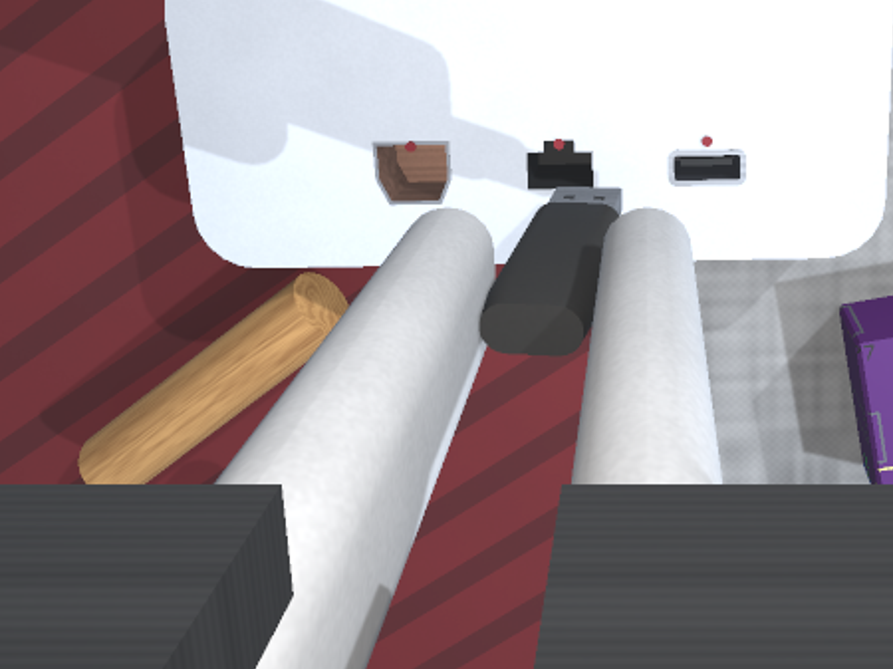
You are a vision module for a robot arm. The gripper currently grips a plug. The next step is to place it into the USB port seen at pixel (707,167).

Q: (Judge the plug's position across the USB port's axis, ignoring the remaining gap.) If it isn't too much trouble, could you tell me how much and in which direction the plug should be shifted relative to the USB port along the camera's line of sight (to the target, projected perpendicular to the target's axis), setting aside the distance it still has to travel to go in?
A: 4.6 mm toward the camera
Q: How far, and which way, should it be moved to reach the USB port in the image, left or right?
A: 21.7 mm right
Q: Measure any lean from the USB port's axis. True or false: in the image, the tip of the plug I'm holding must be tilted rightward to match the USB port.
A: False
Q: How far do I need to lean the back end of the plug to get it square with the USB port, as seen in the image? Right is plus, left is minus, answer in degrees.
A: 4.9°
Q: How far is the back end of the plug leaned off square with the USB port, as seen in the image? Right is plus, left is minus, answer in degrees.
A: -4.9°
